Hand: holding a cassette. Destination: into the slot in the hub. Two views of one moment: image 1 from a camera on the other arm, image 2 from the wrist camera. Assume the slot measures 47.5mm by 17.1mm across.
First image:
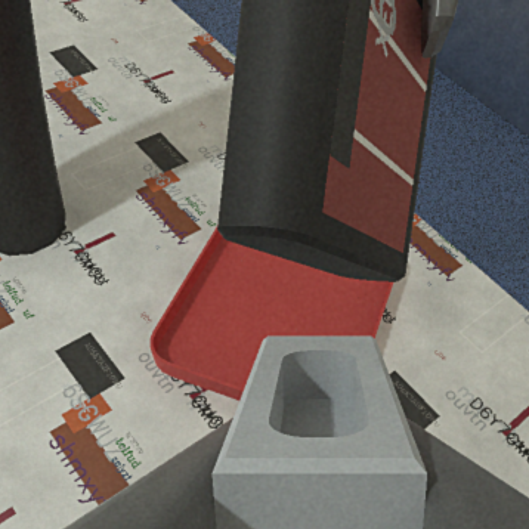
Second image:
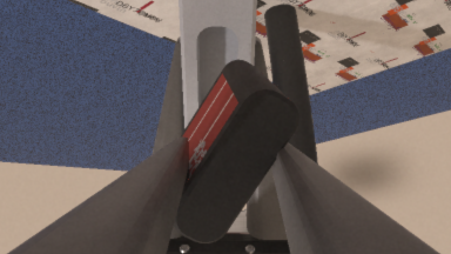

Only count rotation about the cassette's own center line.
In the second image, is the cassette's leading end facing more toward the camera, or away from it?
Away

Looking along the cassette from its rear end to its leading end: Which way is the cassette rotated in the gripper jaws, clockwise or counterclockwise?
Clockwise

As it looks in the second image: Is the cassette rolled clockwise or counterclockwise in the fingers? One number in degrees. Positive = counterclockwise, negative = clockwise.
-32

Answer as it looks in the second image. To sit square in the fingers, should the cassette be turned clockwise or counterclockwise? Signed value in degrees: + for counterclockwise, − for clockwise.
32
